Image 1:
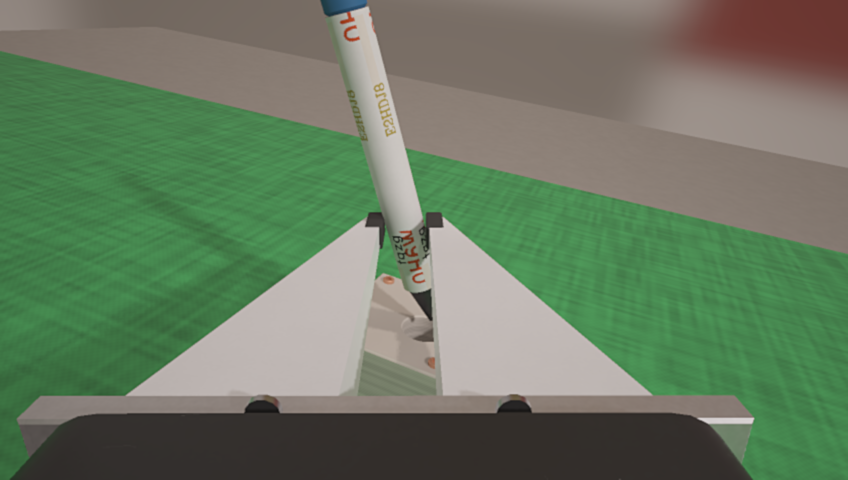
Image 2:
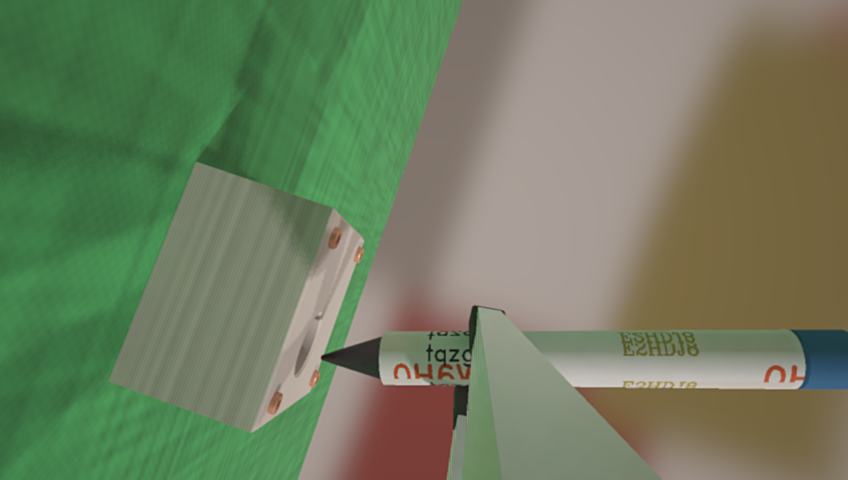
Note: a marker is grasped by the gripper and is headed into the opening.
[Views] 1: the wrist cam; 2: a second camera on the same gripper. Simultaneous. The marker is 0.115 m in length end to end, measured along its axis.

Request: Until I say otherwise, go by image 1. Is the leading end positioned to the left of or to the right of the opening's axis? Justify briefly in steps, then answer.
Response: Leading end at [431, 320], opening at [423, 328]
Gap along the axis ≈ 3.9 mm
Pushed straight in, it lands at [429, 329]
Its miss has a component of 5.9 px to the right
Scale that way ≈ 2.79 px/mm
Offset = 5.9 / 2.79 = 2.1 mm
=> Right

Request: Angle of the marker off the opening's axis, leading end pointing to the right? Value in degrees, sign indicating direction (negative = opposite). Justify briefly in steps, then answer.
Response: Leading end at [431, 320]
50 mm back along its center line: [395, 191]
If it were straight, that would be at [453, 188]
The difference has a component of 56.6 px to the left
At about 3.15 px/mm, that's 56.6 / 3.15 = 18.0 mm
Its rear end leans asin(18.0 / 50) = 21° that way, so its leading end points to the right
=> 21
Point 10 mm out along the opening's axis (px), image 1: [427, 304]
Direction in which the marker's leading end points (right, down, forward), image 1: [0.23, 0.88, 0.42]
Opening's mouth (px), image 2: [308, 344]
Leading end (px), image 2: [321, 357]
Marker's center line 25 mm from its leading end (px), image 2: [423, 357]
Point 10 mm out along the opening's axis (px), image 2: [347, 358]
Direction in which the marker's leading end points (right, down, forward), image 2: [-0.99, 0.03, 0.15]
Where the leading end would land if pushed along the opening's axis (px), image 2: [306, 352]
